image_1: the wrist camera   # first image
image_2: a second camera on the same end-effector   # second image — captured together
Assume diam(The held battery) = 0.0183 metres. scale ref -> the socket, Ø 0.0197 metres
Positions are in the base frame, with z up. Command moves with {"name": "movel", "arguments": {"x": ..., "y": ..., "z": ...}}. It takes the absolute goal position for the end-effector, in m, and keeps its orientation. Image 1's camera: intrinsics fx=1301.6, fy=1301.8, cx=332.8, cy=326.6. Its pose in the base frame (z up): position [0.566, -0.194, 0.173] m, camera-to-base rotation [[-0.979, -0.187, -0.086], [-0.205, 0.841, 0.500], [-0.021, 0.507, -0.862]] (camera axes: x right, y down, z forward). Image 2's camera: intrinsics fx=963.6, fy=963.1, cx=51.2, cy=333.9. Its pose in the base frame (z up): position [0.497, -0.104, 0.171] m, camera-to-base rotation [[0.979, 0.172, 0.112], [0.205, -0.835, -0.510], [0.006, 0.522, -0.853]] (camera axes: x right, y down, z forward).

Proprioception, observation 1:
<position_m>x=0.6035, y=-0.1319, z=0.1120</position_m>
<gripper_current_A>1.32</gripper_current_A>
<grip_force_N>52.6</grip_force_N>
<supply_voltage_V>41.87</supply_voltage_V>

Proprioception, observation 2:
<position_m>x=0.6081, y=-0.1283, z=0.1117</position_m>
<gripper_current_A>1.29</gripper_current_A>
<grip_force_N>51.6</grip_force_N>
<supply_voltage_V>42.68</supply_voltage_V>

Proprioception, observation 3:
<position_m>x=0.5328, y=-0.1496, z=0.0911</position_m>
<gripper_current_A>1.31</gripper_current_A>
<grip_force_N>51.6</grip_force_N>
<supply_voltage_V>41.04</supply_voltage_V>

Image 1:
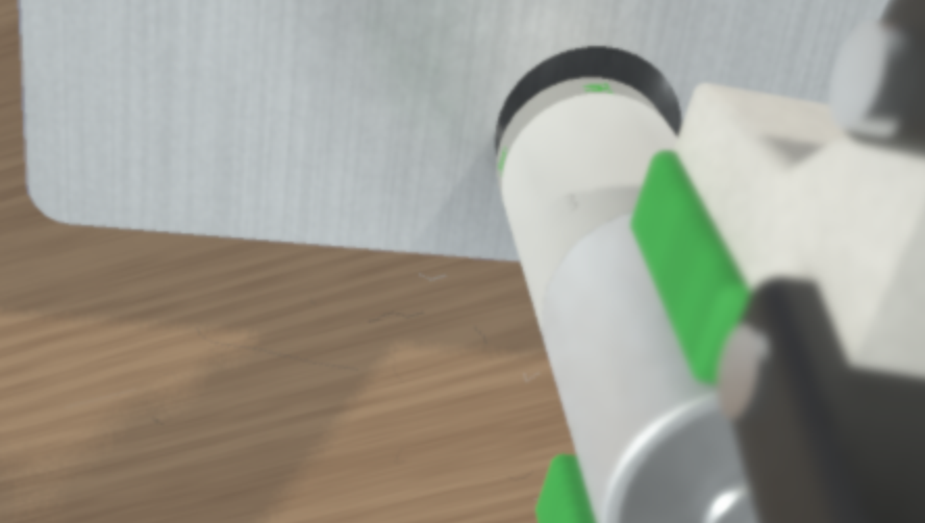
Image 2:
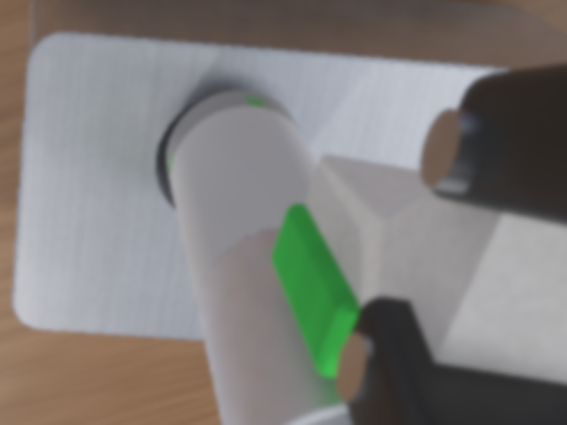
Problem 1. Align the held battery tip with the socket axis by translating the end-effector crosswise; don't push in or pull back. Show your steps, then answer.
Now at x=0.5328, y=-0.1496, z=0.0911
Move by x=-0.0002, y=-0.0021, z=0.0000
x: 0.5328 - 0.0002 = 0.5326
y: -0.1496 - 0.0021 = -0.1517
z: 0.0911 + 0.0000 = 0.0911
Answer: {"name": "movel", "arguments": {"x": 0.5326, "y": -0.1517, "z": 0.0911}}
